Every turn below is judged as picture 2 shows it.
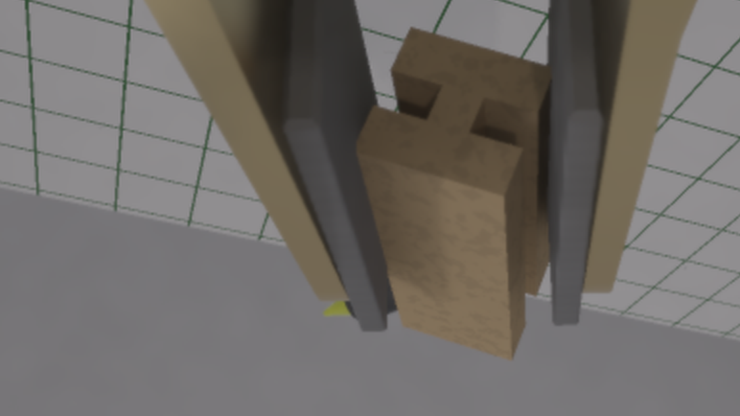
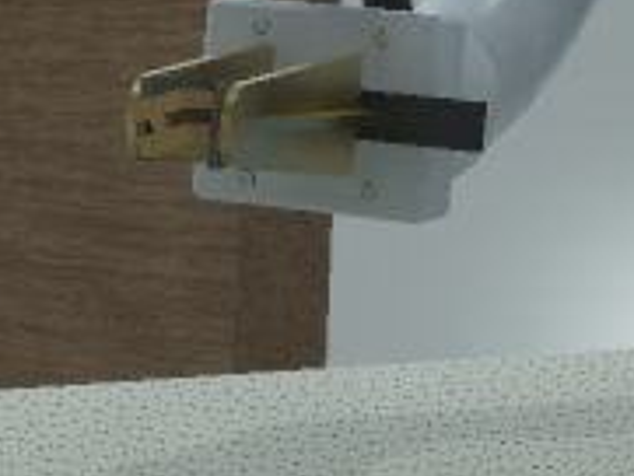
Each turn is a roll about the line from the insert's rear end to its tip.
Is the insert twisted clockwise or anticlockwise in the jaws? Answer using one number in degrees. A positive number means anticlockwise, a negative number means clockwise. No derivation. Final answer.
+21

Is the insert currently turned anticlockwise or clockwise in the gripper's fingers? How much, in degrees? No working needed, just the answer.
21° anticlockwise
